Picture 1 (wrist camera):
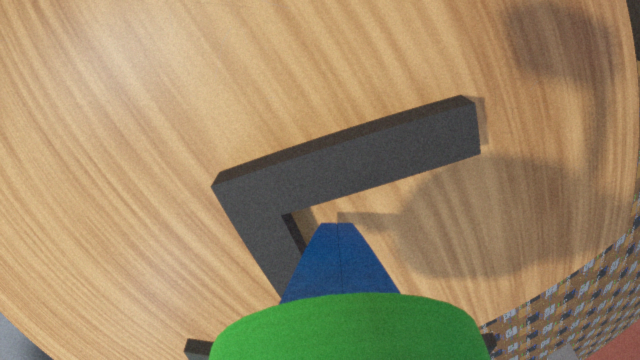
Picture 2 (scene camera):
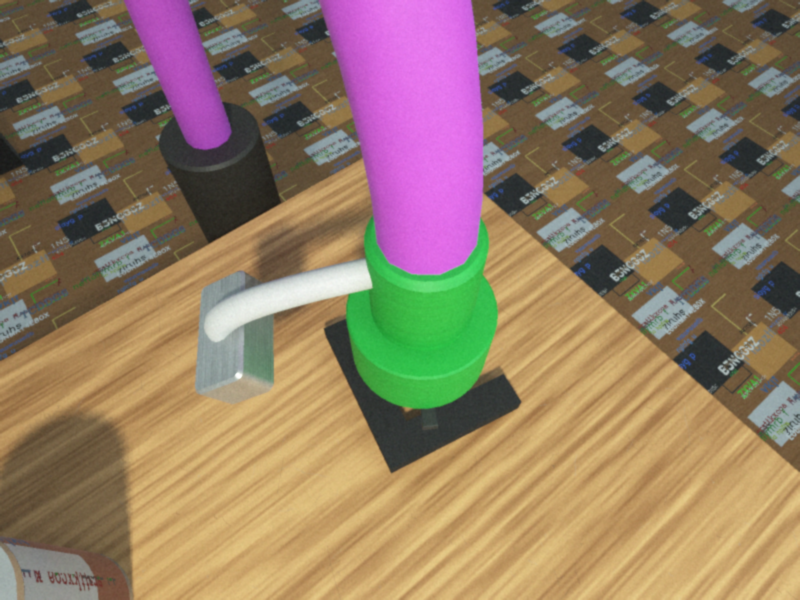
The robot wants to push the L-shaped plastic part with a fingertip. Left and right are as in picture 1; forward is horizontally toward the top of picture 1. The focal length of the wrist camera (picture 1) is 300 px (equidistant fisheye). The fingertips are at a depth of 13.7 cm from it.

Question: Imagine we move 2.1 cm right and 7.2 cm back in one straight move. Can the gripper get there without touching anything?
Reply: Yes
